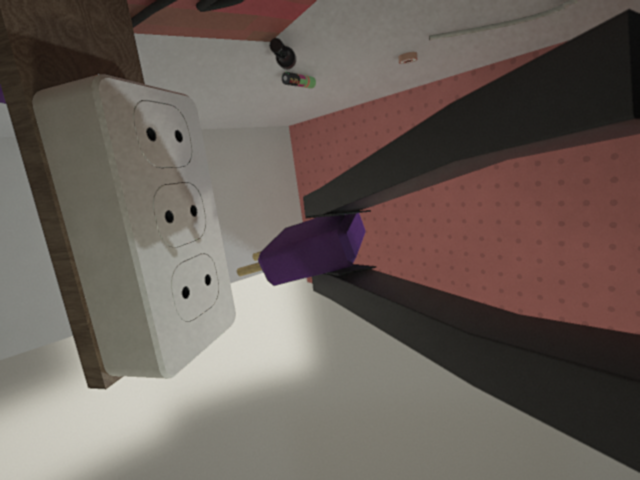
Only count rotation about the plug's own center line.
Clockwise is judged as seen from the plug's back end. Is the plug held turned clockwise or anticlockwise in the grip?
anticlockwise
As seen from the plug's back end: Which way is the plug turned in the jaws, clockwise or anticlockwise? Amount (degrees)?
anticlockwise, 16°
